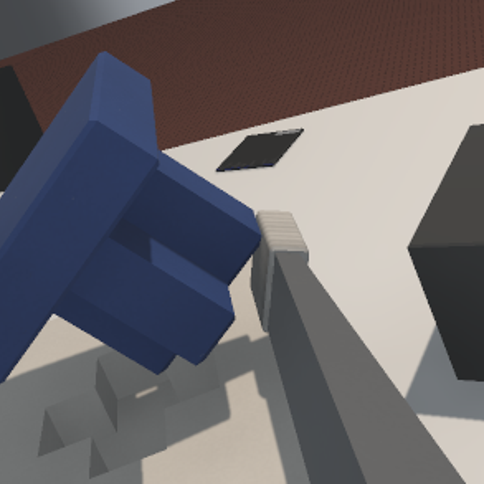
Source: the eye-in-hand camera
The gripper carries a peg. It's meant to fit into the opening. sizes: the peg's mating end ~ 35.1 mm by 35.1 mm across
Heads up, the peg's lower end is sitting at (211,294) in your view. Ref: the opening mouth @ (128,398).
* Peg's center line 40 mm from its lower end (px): (41,189)
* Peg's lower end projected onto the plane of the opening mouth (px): (236,350)
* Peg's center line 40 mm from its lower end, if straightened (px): (132,116)
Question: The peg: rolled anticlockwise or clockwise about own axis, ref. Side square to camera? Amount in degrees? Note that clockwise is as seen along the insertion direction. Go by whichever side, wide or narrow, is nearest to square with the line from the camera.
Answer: Clockwise, 22°
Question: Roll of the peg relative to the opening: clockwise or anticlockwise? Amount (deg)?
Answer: 0°
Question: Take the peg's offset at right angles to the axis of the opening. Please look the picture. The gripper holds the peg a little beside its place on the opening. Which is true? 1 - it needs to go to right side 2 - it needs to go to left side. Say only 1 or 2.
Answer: 2
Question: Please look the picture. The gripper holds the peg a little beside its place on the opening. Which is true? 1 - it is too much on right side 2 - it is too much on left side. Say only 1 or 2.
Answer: 1
